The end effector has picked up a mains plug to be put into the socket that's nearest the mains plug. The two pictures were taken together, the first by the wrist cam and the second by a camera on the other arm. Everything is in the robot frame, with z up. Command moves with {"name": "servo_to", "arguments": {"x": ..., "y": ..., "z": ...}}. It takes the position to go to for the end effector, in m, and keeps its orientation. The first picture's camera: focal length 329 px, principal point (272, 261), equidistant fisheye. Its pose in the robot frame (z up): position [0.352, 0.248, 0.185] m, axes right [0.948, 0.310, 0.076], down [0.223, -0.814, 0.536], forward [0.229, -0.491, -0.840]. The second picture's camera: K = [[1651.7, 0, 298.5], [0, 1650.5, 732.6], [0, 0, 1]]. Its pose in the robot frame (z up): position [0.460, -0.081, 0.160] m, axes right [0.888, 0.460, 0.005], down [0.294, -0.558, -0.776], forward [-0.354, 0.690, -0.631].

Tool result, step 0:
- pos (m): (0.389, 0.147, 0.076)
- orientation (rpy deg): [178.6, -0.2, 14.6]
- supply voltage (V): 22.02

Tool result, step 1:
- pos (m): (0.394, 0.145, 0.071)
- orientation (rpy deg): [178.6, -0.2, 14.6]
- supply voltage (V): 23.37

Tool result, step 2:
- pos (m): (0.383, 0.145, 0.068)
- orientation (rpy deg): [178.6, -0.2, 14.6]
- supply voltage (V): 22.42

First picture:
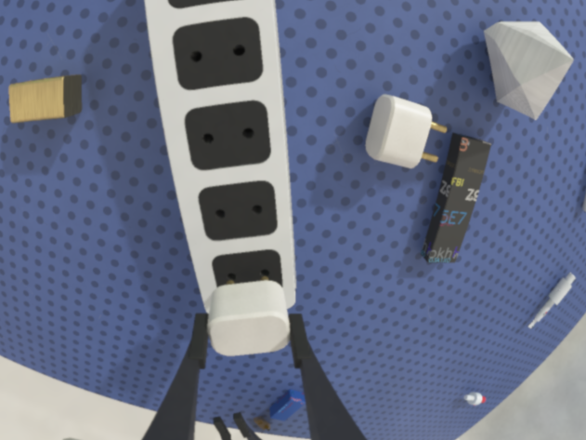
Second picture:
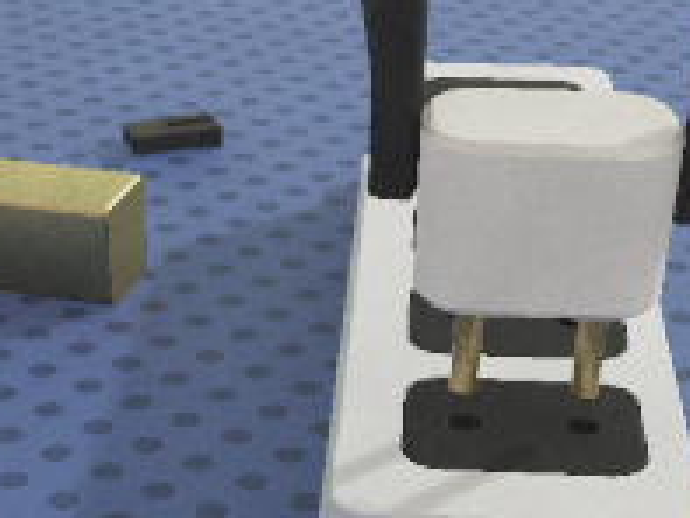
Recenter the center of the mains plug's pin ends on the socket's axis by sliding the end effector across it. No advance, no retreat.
{"name": "servo_to", "arguments": {"x": 0.383, "y": 0.145, "z": 0.068}}
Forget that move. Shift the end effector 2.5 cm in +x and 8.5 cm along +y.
{"name": "servo_to", "arguments": {"x": 0.408, "y": 0.230, "z": 0.068}}
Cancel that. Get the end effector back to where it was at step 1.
{"name": "servo_to", "arguments": {"x": 0.394, "y": 0.145, "z": 0.071}}
